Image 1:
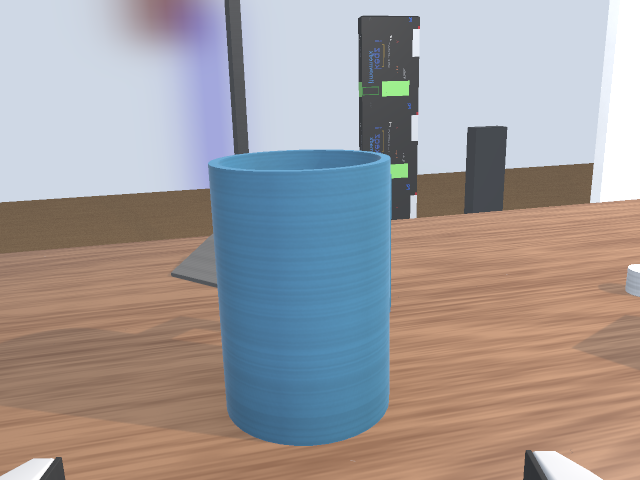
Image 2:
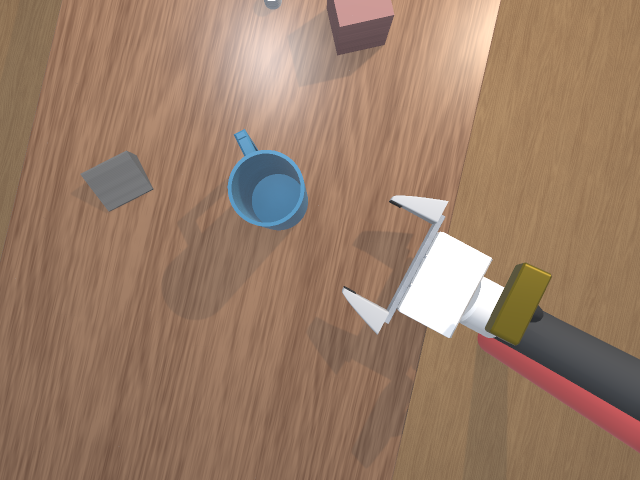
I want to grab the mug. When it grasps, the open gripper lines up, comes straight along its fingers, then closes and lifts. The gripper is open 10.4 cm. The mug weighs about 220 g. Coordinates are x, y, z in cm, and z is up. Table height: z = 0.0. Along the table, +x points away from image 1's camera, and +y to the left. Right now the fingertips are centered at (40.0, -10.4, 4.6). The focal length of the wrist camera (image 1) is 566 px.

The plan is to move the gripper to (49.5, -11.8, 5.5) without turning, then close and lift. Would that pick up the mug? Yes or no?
No

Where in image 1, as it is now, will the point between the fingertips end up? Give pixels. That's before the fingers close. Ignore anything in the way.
(340, 293)

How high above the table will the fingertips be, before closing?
5.5 cm
